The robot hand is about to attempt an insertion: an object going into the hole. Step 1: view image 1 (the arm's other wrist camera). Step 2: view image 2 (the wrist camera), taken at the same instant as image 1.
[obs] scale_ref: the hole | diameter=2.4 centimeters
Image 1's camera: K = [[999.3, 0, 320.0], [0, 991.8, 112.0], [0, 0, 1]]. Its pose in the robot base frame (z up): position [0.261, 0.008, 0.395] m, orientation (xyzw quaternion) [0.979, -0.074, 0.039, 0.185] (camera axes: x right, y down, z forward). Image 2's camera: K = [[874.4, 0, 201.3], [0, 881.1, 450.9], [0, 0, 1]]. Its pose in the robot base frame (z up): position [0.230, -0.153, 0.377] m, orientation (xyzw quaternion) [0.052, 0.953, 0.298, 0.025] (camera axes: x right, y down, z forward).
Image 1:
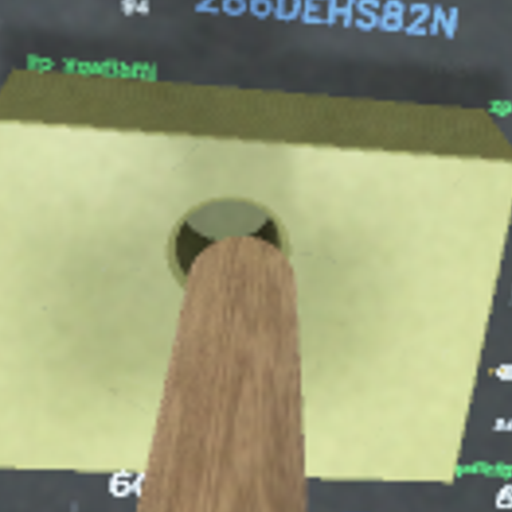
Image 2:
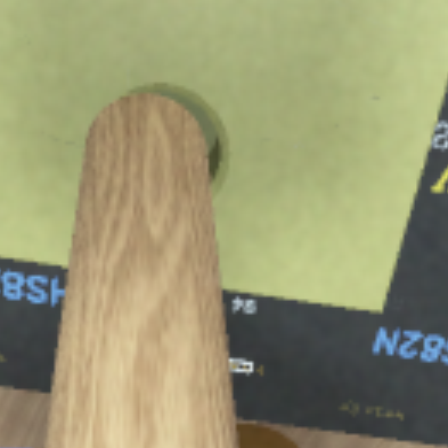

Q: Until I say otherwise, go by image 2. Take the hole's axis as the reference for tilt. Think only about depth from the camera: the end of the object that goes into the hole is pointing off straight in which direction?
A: Toward the camera

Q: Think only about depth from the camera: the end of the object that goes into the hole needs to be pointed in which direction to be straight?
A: Away from the camera

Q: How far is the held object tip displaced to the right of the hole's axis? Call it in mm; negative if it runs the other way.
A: -3.1

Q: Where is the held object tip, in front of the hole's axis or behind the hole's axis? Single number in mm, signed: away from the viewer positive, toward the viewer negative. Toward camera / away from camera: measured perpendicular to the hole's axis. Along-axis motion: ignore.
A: -2.4

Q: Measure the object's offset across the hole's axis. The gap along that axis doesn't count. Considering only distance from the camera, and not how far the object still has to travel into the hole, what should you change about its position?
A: Move it farther from the camera

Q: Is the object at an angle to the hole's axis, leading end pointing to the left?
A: yes

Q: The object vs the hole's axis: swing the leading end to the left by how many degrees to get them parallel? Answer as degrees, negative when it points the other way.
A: -5

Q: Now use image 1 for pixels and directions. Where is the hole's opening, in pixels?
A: [228, 251]

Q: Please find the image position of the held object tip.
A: [241, 287]

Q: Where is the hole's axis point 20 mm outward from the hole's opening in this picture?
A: [230, 298]

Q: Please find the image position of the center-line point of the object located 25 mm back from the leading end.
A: [237, 338]

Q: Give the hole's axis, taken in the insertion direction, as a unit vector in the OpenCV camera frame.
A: [-0.10, -0.36, 0.93]

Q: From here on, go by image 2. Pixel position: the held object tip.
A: [146, 155]

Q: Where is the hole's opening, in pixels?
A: [162, 155]

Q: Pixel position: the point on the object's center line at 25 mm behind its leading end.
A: [145, 217]

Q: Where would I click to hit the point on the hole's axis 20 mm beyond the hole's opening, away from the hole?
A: [156, 187]

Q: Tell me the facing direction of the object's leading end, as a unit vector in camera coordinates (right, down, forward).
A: [-0.04, -0.67, 0.74]

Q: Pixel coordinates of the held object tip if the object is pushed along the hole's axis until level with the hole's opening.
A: [149, 140]

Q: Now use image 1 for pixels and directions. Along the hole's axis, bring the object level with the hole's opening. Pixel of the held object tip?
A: [240, 262]

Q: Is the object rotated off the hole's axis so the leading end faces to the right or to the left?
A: right

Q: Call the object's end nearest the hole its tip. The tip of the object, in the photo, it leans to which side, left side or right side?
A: right
